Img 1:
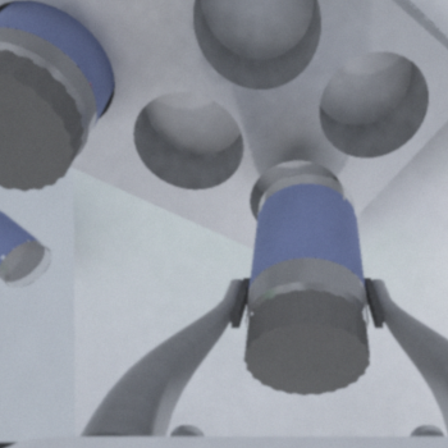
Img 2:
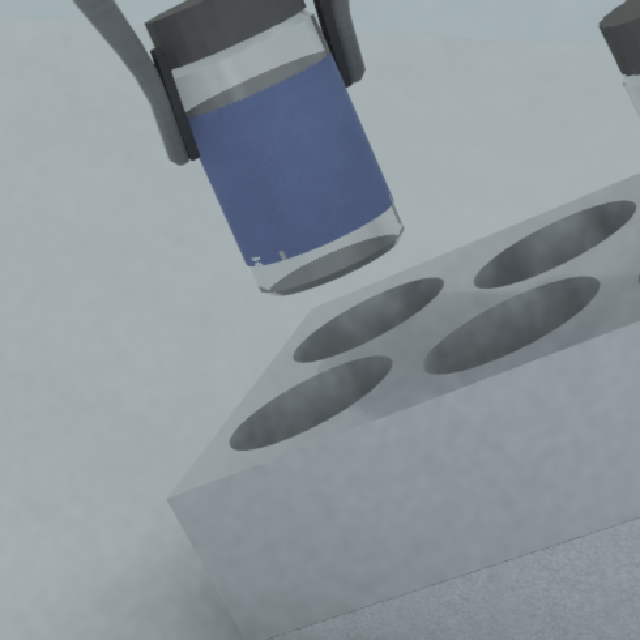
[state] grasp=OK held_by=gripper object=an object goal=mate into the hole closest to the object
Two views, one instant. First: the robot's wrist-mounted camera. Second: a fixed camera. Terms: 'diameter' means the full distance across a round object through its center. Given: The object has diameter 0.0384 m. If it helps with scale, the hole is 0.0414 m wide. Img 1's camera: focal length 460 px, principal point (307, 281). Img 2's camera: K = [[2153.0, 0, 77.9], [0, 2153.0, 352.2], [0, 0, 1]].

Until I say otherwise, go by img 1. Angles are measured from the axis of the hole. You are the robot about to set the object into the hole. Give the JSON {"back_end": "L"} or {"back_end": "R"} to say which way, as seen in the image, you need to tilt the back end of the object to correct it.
{"back_end": "R"}
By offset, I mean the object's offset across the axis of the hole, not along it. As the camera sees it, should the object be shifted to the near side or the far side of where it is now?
the far side
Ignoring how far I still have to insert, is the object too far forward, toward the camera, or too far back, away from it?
It's too far forward.
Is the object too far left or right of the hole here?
right
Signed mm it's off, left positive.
-4 mm
